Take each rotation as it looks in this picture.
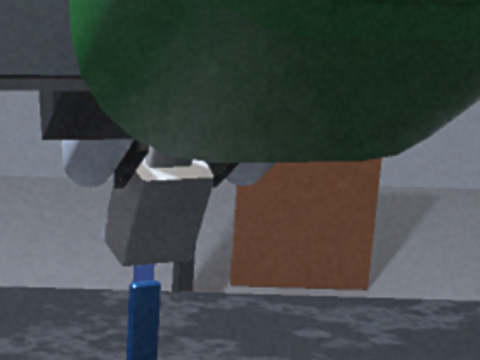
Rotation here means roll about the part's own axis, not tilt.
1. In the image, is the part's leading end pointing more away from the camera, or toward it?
Away
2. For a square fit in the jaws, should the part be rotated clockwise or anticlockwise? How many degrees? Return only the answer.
Clockwise, 13°
